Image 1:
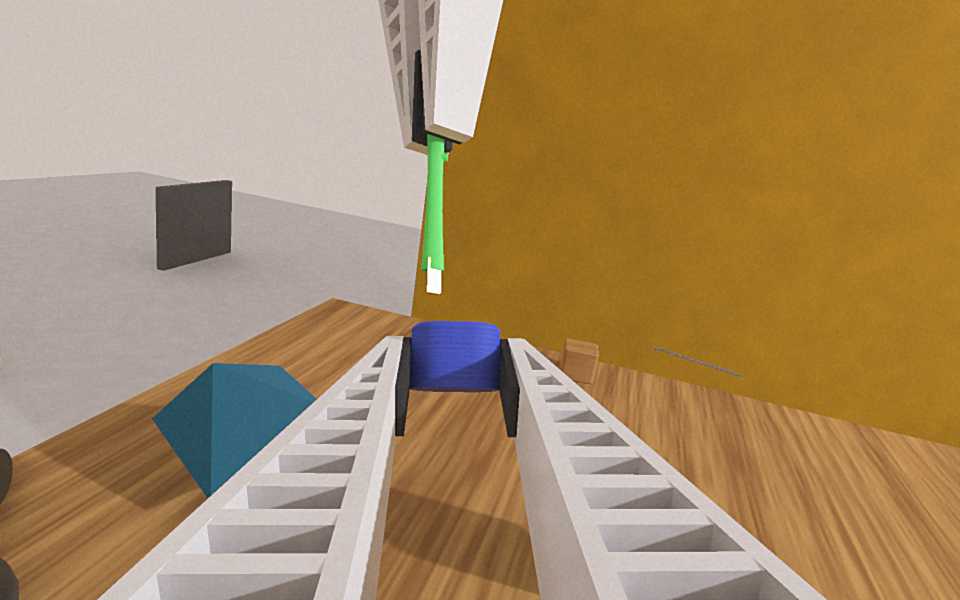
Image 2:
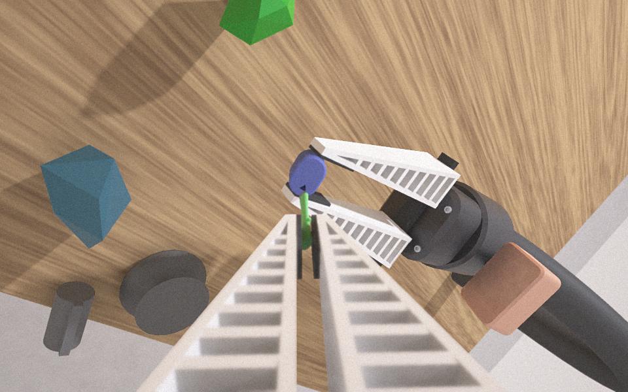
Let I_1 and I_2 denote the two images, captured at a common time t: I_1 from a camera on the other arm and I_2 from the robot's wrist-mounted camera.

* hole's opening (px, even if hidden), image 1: [430, 325]
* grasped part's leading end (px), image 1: [431, 293]
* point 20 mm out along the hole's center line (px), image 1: [433, 249]
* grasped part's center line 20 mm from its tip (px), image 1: [433, 219]
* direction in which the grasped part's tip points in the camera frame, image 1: [-0.01, 0.98, -0.22]
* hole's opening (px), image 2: [303, 188]
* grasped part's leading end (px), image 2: [303, 193]
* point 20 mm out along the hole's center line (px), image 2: [304, 202]
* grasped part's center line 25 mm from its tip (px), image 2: [304, 212]
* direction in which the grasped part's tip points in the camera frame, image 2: [-0.05, -0.34, 0.94]
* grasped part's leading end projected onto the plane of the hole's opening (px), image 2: [303, 188]
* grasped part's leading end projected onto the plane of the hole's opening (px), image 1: [431, 325]
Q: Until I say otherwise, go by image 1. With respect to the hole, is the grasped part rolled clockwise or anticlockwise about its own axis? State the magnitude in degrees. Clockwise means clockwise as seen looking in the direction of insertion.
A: Hard to tell from this view: somewhere between 16.0° clockwise and 16.0° anticlockwise. I'd look again from closer, or from another side.
